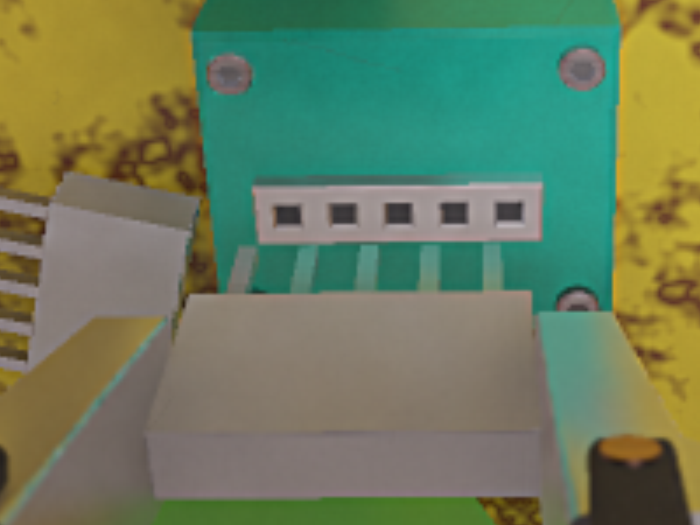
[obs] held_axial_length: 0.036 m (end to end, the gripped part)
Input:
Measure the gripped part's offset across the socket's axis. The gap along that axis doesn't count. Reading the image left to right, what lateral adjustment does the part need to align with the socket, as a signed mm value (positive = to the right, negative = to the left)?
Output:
+3.4 mm

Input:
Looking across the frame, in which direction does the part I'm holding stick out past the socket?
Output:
To the left.

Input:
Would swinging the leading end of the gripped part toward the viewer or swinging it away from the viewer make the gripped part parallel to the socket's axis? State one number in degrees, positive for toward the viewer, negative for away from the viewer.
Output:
0

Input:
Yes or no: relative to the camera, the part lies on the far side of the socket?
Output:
No

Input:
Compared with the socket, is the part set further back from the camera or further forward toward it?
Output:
Further forward
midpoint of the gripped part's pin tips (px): (369, 252)
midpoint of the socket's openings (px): (398, 215)
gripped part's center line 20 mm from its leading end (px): (357, 359)
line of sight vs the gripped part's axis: 37°

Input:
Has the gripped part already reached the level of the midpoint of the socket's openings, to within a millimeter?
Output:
no
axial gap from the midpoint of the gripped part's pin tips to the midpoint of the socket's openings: 14.5 mm
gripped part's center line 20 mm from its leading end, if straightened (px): (357, 359)
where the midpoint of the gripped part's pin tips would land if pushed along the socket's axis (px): (377, 189)
